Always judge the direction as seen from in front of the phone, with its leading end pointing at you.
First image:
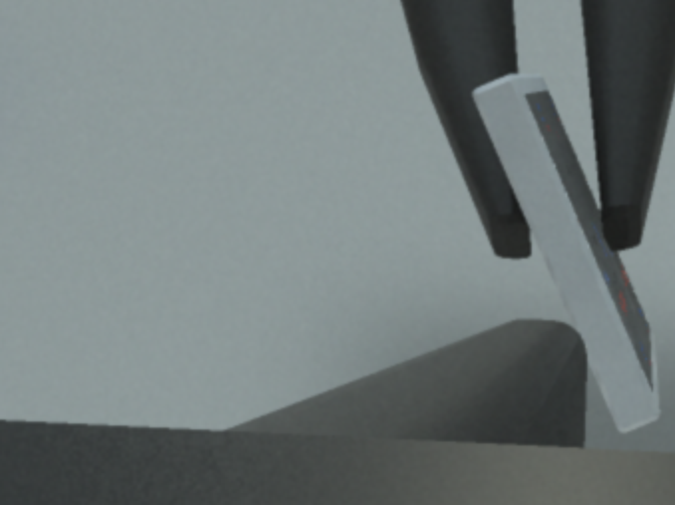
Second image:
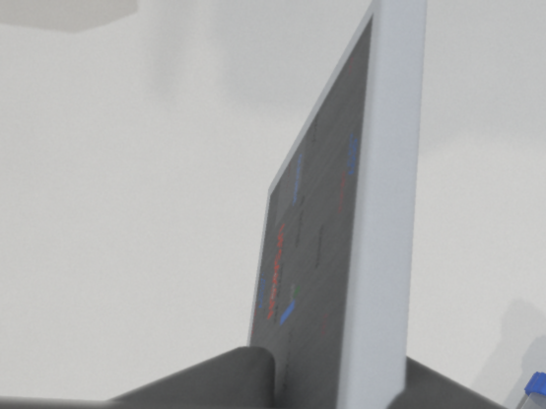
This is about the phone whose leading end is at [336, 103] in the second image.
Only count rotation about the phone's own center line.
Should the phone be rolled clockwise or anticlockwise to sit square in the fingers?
Clockwise

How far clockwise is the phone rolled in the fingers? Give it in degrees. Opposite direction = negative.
-19
